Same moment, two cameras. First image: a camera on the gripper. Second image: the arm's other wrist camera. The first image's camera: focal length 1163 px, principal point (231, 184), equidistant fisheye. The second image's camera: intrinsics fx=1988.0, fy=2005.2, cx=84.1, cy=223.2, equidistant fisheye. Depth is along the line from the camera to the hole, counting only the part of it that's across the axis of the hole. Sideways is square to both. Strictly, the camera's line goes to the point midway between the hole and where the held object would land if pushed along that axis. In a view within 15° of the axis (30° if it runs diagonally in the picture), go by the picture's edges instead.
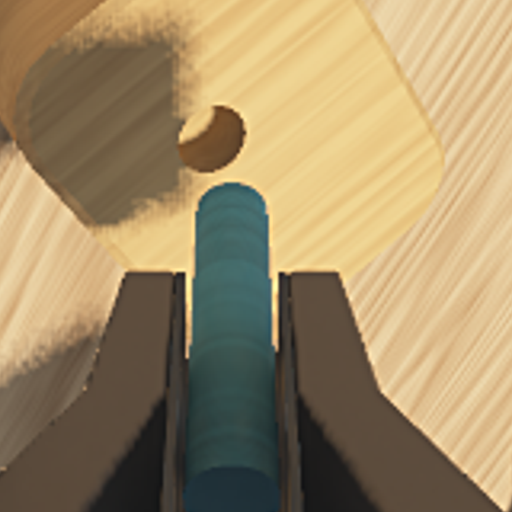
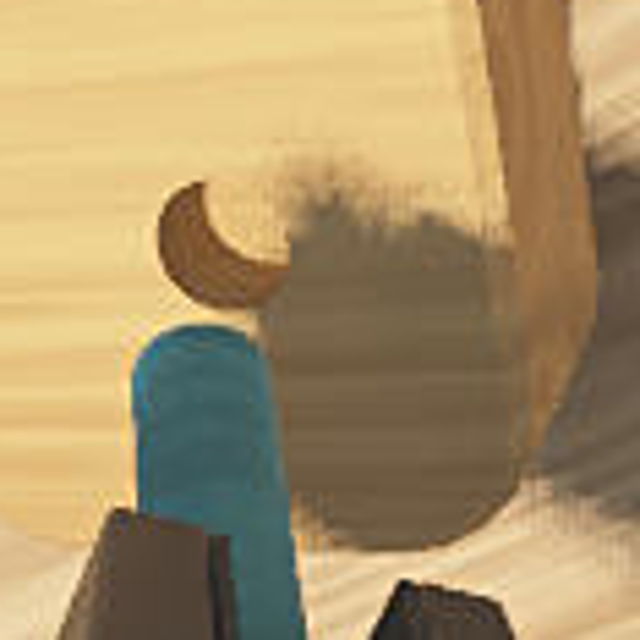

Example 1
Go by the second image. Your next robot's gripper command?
Swing the held cylinder's tail end 23.9 degrees left and 6.6 degrees up in the image, pivoting on its tip. Move the held cylinder 4.8 mm left and 1.2 mm up in the image. Then slide it straight in.
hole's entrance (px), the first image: (212, 139)
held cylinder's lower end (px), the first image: (231, 212)
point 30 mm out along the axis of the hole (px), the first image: (329, 258)
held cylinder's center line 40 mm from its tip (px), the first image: (231, 466)
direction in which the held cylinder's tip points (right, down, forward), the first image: [0.00, -0.51, 0.86]
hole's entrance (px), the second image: (221, 246)
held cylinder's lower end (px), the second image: (200, 381)
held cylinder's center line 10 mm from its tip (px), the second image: (210, 484)
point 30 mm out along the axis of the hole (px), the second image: (24, 450)
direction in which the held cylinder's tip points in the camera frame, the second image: [0.00, -0.48, 0.88]
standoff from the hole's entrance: 16.5 mm
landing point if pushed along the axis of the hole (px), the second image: (290, 275)
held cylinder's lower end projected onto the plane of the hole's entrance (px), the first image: (175, 151)
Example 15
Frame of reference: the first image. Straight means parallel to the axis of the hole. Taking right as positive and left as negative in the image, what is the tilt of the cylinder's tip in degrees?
20.6°
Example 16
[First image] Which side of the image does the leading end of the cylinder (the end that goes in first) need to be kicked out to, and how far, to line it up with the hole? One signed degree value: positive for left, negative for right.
20.6°
